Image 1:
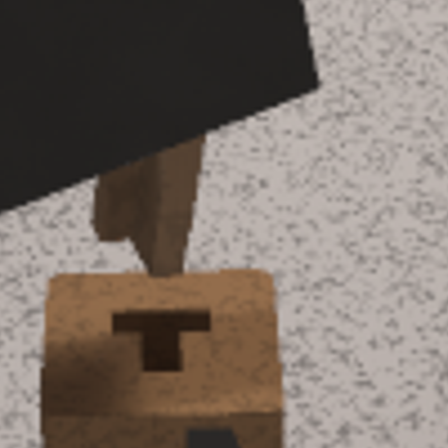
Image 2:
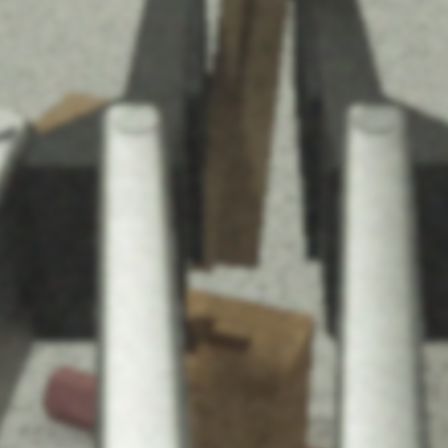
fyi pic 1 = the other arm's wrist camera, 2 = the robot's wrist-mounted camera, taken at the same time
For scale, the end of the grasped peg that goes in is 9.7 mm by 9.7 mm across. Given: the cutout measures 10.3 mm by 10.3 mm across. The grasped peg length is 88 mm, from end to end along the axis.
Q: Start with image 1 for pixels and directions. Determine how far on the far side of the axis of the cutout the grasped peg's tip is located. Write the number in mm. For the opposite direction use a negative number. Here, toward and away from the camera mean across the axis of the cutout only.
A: -1.0
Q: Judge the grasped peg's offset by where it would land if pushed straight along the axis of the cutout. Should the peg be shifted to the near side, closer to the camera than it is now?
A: No
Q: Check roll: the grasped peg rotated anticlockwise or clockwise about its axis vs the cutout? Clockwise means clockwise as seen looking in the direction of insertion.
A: Anticlockwise
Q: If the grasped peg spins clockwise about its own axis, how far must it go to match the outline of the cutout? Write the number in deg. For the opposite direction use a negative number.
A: 18.4
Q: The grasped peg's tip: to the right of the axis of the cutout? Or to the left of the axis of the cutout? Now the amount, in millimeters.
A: 0.7 mm left
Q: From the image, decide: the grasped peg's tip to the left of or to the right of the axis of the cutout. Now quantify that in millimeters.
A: 0.7 mm left
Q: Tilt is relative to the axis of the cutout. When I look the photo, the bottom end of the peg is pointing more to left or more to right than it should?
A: left
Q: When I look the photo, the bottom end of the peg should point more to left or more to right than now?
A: right
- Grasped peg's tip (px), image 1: [150, 250]
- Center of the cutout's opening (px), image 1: [160, 339]
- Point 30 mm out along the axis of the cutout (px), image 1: [152, 88]
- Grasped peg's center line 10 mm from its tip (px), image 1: [162, 167]
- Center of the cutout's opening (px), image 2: [215, 337]
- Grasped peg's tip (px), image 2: [224, 264]
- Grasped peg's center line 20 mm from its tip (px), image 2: [240, 125]
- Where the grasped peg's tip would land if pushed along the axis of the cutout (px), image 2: [220, 341]
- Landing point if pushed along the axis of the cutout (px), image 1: [154, 345]
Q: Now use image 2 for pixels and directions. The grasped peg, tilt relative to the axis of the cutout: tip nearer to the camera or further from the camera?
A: Nearer
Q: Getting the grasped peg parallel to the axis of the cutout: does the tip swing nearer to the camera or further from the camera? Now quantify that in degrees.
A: 7.6 degrees further
